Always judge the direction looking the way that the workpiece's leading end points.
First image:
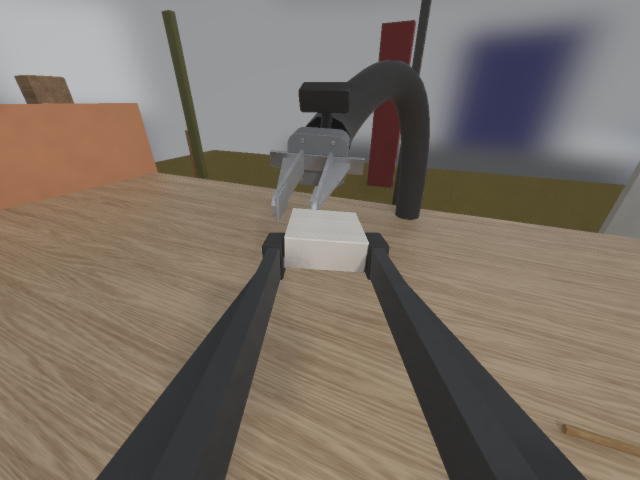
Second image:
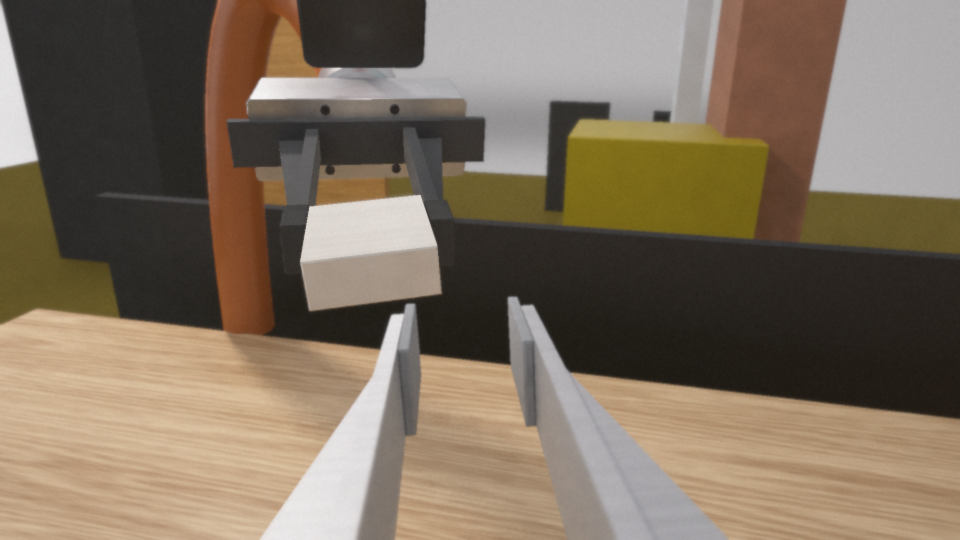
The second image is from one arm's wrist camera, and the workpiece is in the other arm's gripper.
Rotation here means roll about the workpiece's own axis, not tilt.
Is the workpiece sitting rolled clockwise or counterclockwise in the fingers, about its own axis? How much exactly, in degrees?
Clockwise, 4°

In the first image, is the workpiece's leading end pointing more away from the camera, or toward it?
Away
